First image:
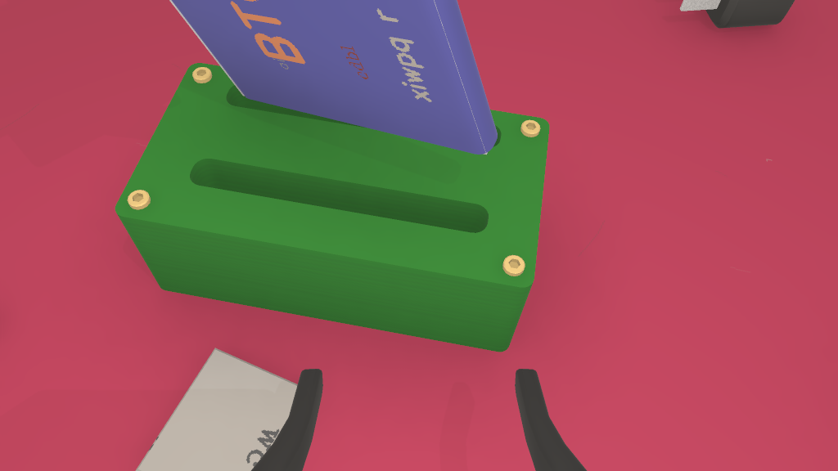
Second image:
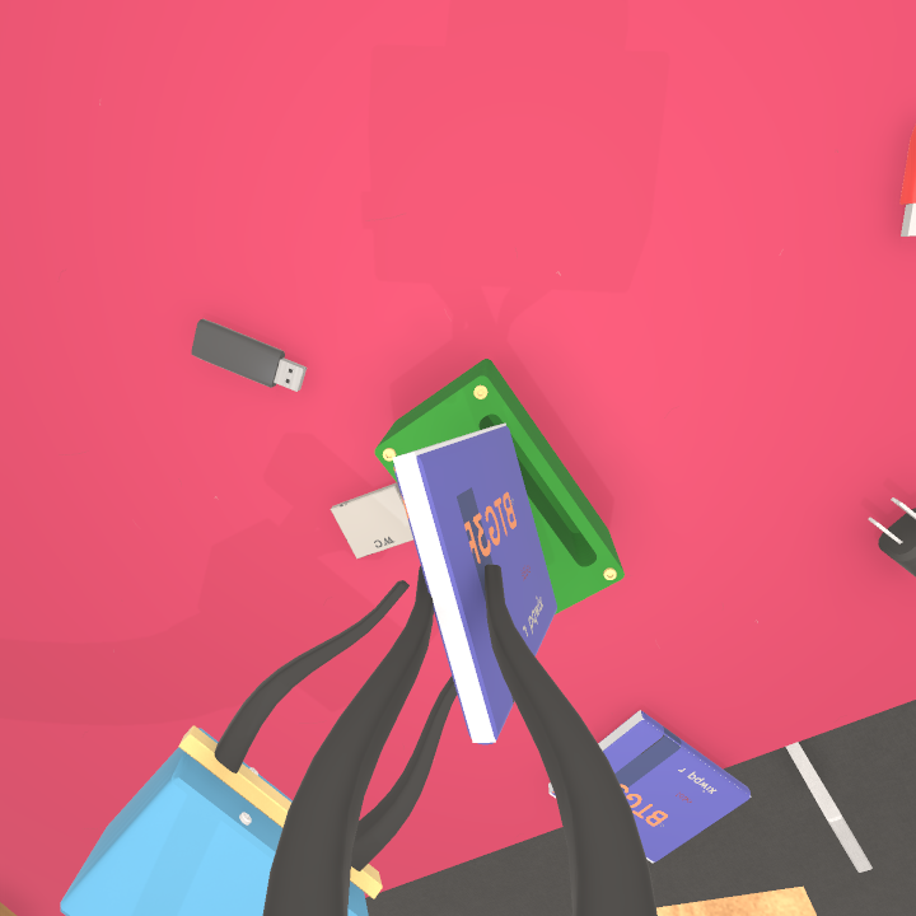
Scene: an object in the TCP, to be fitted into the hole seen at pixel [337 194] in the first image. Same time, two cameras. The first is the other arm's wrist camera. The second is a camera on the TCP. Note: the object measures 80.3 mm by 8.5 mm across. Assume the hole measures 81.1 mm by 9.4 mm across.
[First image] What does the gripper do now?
Swing the object's back end 19° right, pivoting on its leading end. Roll it 17° counterclockwise, as seen from its back end. Move the object 7.5 mm left and 18.5 mm closer to the camera. Then push it straight in.
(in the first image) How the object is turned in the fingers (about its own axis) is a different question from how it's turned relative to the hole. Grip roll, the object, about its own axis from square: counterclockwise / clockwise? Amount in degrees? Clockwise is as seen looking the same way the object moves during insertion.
16° counterclockwise
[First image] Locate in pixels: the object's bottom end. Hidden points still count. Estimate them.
(360, 113)
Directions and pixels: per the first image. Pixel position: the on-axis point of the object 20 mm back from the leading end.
(331, 62)
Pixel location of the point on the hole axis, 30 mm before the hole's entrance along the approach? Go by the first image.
(329, 117)
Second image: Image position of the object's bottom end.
(524, 520)
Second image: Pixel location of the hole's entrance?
(482, 528)
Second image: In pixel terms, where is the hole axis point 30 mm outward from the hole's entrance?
(478, 564)
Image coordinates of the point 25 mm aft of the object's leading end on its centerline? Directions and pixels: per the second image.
(507, 537)
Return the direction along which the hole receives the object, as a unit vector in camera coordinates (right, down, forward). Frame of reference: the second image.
[0.09, -0.34, 0.94]
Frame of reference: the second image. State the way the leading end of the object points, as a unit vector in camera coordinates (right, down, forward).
[0.35, -0.15, 0.92]
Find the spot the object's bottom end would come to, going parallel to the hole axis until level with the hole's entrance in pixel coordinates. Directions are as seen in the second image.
(523, 508)
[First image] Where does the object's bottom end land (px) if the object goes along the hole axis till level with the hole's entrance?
(361, 140)
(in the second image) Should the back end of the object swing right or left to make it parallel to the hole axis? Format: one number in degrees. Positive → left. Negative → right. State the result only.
-16
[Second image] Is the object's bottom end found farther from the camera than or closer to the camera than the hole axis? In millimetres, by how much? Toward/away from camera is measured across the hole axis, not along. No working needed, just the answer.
10.1 mm closer
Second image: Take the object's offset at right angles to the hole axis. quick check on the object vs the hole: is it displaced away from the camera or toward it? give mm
toward the camera, 10.1 mm
